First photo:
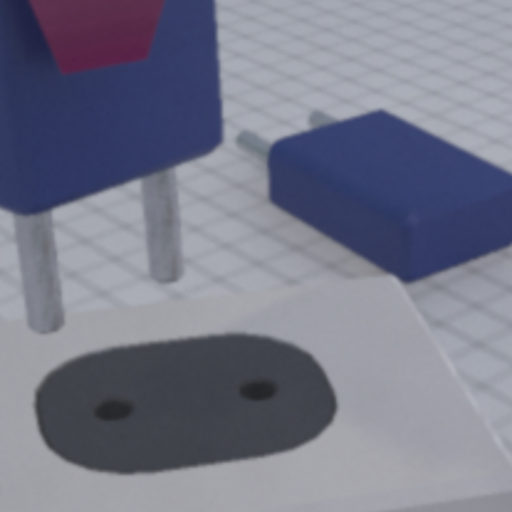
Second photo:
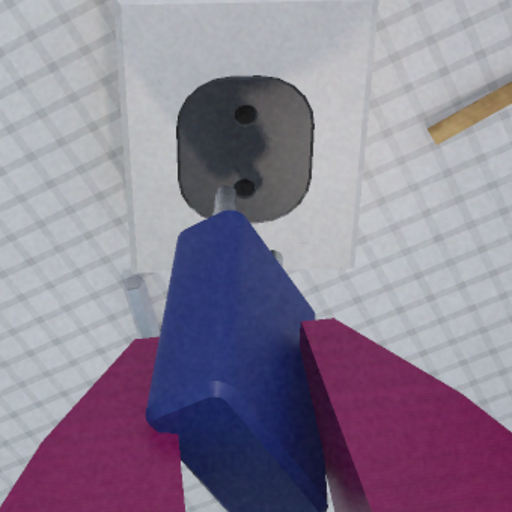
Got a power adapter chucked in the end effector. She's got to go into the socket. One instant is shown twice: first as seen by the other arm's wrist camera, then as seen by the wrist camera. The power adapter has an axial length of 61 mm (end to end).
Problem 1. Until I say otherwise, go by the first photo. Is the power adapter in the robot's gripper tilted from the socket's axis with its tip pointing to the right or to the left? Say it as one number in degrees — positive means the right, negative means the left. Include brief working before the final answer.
Tip at (108, 301)
20 mm back along its center line: (91, 143)
If it were straight, that would be at (96, 149)
The difference has a component of 4.5 px to the left
At about 8.8 px/mm, that's 4.5 / 8.8 = 0.5 mm
Its back end leans asin(0.5 / 20) = 1° that way, so its tip points to the right
Answer: 1
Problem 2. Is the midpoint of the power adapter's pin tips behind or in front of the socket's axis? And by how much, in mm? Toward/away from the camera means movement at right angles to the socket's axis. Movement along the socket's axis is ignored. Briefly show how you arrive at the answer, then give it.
The first photo: tip at (108, 301), socket at (185, 398)
The second photo: tip at (250, 225), socket at (245, 153)
Let g be the gap along the axis, d the offset away from the first photo's camera, and s the offset to the right in the first photo
s ≈ -8.8 mm
In the first photo it looks 12.2 mm out along the axis: 0.84 g + 0.54 d + 0.01 s = 12.2
In the second photo it looks -0.9 mm across the axis (right is positive): -0.97 d + 0.26 s = -0.9
Solving: g = 15.5 mm, d = -1.4 mm
Answer: In front, 1.4 mm
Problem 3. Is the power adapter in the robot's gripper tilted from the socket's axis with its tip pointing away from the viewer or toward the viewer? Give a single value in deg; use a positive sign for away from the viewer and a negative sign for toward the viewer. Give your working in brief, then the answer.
If it were straight, the power adapter would be seen about 61° from end-on
It's seen about 66° from end-on
Its back end leans 66 - 61 = 5° away from the viewer, so its tip points toward the viewer
Answer: -5
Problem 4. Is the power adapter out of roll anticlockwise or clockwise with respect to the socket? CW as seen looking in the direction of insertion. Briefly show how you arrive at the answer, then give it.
Across its tip, its midline runs from (32, 333) to (179, 273)
Matched to the socket, that would run from (12, 314) to (202, 289)
So it's rolled about 32° anticlockwise
Answer: Anticlockwise
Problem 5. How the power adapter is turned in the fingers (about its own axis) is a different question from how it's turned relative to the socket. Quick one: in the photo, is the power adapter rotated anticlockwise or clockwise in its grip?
It's rotated anticlockwise in its grip.
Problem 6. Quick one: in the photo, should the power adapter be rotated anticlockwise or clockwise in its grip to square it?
It should be rotated clockwise in its grip.
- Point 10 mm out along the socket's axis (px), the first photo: (182, 331)
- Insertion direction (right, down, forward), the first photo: [-0.02, 0.82, 0.57]
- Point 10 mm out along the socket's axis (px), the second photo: (248, 176)
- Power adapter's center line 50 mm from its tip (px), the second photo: (241, 411)
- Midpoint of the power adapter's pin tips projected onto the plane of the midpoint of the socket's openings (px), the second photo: (245, 186)
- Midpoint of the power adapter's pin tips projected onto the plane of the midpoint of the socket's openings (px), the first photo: (117, 408)
